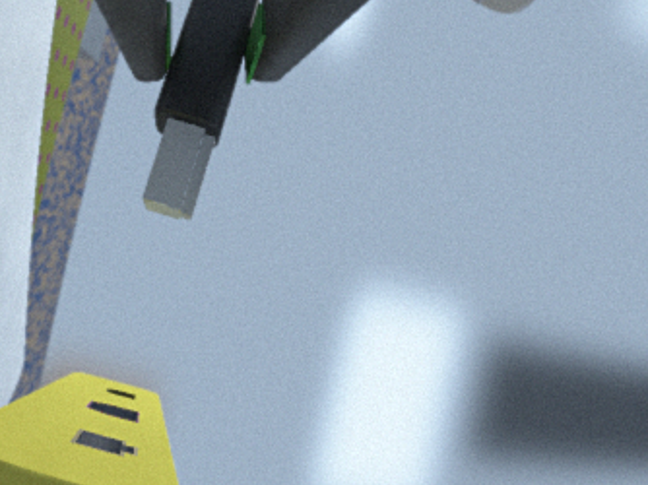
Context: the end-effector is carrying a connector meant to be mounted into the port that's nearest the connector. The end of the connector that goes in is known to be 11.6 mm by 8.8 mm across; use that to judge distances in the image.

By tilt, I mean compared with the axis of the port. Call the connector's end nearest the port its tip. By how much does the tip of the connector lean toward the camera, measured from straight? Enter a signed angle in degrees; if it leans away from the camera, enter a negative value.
-4.4°
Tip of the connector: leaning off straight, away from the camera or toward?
Away
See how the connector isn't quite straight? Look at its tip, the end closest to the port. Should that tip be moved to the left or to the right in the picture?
Right
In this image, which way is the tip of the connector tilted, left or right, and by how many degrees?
Left, 2.5 degrees
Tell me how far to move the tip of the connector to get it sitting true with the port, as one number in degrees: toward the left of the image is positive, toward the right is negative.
-2.5°
